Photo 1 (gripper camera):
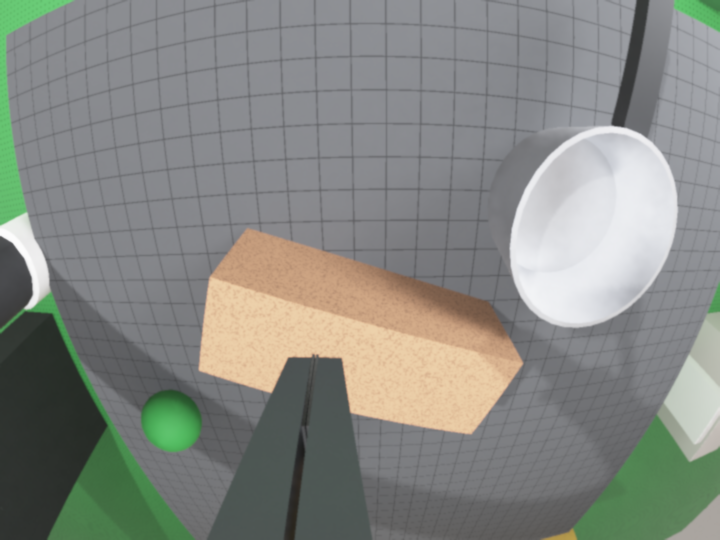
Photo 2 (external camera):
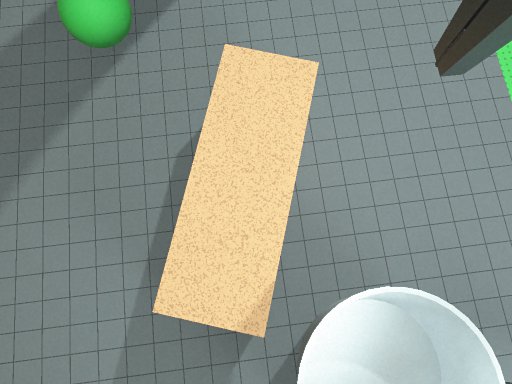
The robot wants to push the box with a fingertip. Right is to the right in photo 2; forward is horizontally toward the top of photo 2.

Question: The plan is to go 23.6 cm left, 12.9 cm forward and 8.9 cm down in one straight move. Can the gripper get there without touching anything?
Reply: Yes.
